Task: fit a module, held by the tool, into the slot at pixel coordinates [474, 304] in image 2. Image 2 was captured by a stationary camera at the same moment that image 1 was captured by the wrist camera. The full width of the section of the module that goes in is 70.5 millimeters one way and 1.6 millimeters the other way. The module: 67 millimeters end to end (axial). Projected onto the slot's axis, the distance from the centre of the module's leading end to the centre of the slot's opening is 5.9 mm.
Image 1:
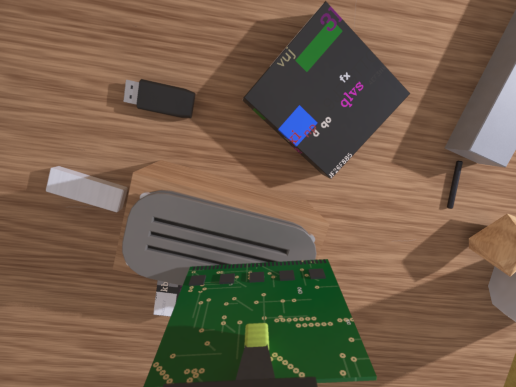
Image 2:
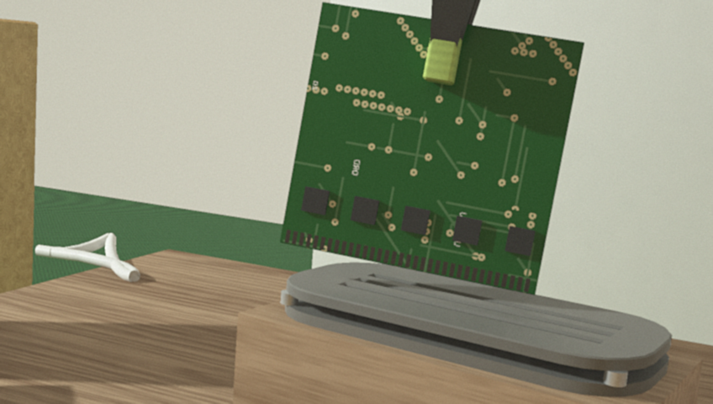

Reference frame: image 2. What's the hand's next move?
Swing the module's back end 5.5° left and 5.5° to the near side, pivoting on its leading end. Turn it 20.1° clockwise, as seen from its back end. Move the module 19.3 mm right and 8.9 mm to the near side. Then guide it straight in.
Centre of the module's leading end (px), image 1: (258, 263)
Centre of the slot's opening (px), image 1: (218, 250)
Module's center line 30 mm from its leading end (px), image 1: (258, 303)
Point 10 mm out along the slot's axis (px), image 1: (217, 258)
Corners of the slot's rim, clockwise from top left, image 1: (151, 232), (282, 263), (281, 267), (150, 236)
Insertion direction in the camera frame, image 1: [-0.08, -0.21, 0.97]
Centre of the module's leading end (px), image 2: (404, 268)
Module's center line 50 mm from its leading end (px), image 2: (438, 84)
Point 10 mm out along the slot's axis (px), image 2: (478, 267)
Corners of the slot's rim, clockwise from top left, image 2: (358, 280), (362, 278), (609, 332), (605, 334)
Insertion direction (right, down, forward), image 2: [-0.07, 0.99, 0.15]
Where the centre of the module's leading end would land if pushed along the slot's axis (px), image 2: (402, 289)
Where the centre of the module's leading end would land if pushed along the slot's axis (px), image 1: (257, 258)
